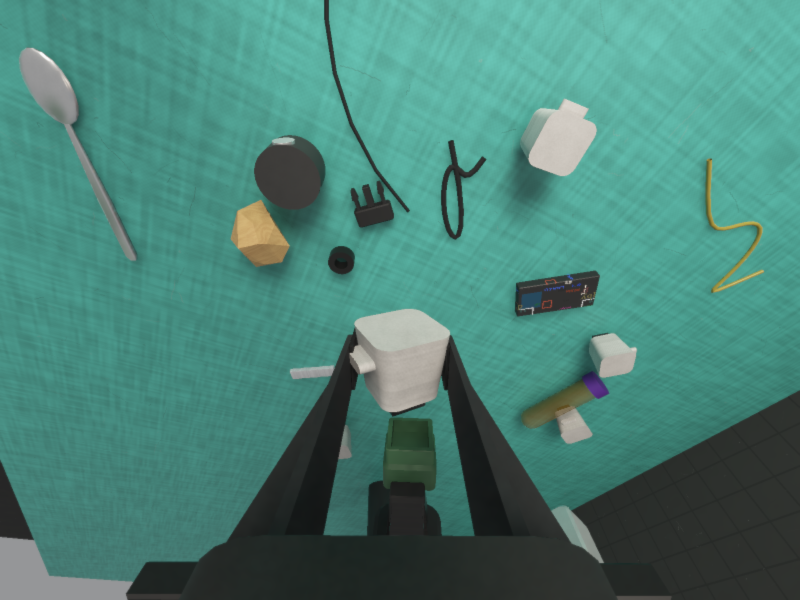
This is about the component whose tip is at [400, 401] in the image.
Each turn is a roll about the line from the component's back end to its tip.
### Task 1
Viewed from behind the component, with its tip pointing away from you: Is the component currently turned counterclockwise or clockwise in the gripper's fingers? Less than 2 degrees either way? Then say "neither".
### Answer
Counterclockwise
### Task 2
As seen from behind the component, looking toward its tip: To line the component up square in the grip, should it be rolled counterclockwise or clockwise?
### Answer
Clockwise
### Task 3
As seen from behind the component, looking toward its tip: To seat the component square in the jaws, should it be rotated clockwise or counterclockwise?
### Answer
Clockwise
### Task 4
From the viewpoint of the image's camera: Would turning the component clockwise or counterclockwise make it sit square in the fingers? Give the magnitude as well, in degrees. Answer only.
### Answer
Clockwise, 27 degrees
